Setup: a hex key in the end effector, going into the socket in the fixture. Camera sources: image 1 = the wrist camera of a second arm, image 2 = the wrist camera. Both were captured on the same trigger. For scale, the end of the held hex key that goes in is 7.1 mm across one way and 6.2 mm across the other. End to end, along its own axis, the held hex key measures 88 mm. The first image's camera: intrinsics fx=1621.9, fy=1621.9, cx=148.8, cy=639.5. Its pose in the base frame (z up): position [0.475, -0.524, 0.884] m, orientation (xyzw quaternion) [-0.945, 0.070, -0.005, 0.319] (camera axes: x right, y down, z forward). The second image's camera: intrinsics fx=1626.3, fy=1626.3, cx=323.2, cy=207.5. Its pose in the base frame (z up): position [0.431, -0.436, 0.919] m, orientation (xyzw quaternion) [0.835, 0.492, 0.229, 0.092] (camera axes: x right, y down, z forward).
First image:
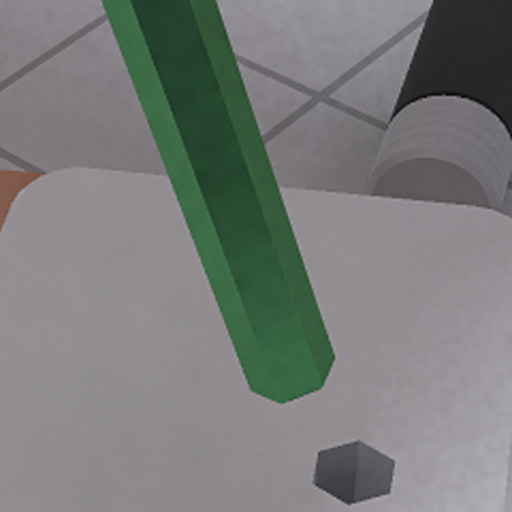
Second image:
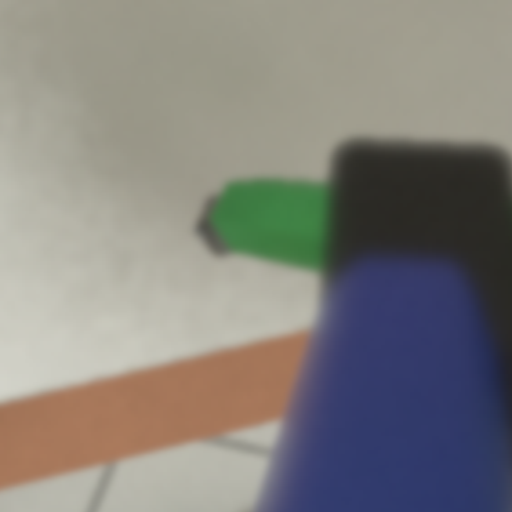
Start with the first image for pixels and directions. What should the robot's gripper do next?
Tilt the hex key's rear end 19° right and 7° to the near side, pivoting on its tip. Roll it 8° counterclockwise, as seen from its rear end. Move the hex key 5.4 mm right. Then push it straight in.
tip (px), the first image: (294, 378)
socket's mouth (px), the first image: (353, 472)
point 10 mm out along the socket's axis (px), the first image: (362, 385)
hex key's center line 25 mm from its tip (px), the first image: (192, 95)
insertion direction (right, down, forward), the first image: [0.03, 0.60, 0.80]
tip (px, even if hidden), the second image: (248, 214)
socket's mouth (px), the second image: (232, 222)
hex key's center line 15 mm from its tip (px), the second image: (302, 223)
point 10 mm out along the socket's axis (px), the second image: (259, 267)
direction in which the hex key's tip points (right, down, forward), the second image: [-0.33, -0.04, 0.94]
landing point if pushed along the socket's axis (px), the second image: (220, 171)
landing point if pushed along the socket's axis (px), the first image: (290, 468)
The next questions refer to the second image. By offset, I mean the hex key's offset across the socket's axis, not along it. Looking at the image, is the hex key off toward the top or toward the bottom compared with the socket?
It's off toward the top of the image.
